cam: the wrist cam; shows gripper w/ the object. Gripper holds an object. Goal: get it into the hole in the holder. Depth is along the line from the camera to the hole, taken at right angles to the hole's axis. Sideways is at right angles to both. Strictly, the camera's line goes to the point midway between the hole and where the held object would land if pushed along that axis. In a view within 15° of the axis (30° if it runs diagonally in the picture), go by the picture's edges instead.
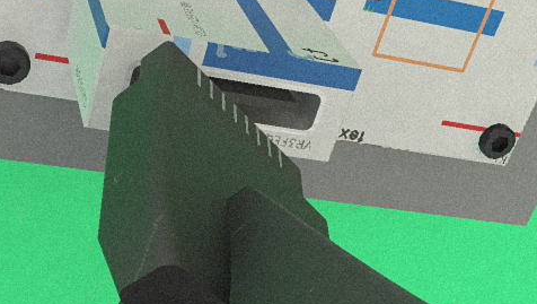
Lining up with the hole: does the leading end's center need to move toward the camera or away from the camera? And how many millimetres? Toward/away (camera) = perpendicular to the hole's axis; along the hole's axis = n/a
away, 4.3 mm
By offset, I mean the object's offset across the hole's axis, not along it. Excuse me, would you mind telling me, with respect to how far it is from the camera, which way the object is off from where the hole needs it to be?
Too near the camera
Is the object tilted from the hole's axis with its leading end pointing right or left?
right
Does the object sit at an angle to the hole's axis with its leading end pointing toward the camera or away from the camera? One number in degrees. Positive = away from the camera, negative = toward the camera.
-3.8
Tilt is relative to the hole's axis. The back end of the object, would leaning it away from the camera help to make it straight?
No
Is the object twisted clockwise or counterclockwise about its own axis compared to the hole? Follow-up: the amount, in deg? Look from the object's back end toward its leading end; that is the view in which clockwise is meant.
clockwise, 33.9°
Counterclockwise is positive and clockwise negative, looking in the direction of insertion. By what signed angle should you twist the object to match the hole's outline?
+33.9°
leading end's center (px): [224, 118]
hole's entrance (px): [226, 99]
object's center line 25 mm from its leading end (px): [228, 260]
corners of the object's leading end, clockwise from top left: [137, 60], [169, 37], [303, 171], [272, 189]
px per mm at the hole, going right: 7.3
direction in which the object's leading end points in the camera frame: [-0.02, -0.69, 0.72]
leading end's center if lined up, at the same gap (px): [246, 139]
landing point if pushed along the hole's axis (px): [205, 78]
